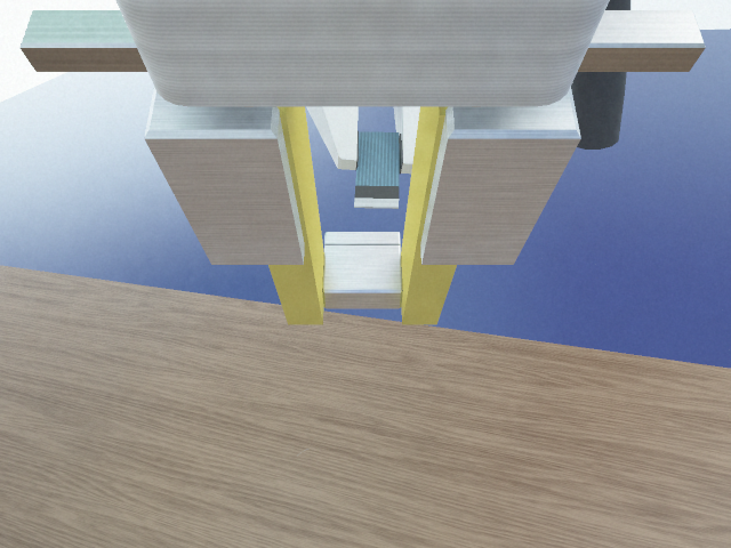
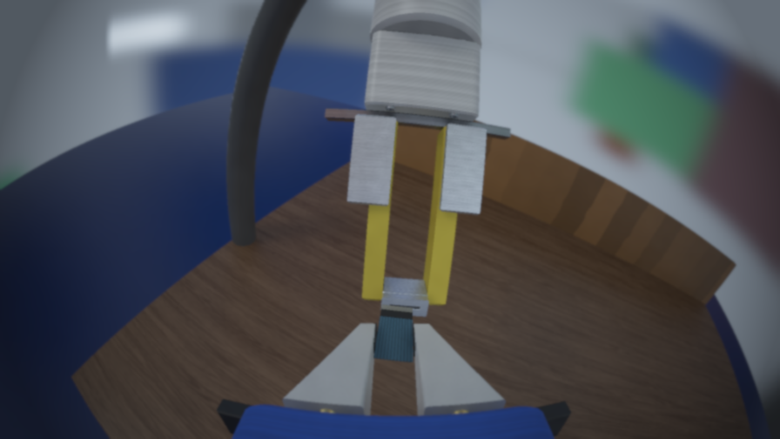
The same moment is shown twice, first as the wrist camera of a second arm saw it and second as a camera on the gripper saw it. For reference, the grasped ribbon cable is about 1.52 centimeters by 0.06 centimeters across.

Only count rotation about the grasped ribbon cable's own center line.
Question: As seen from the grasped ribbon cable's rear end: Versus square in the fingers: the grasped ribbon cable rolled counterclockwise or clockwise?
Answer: Clockwise
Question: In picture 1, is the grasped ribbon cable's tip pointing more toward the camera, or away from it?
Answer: Toward
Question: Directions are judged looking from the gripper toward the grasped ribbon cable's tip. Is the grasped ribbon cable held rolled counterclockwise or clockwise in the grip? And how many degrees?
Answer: 6.0° clockwise
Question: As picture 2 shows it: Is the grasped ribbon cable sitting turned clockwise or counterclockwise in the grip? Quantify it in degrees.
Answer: 6.0° clockwise
